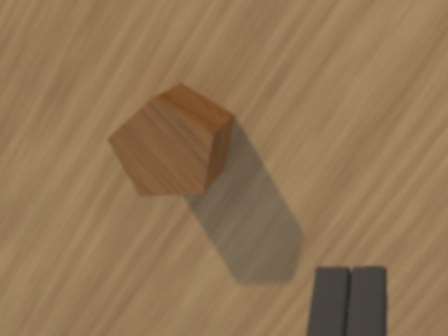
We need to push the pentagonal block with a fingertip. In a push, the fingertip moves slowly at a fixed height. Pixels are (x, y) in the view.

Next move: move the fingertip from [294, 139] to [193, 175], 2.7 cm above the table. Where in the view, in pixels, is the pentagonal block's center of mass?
[177, 142]

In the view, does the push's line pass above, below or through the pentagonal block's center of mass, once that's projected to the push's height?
Below it

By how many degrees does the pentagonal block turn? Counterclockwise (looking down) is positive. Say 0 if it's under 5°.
-22
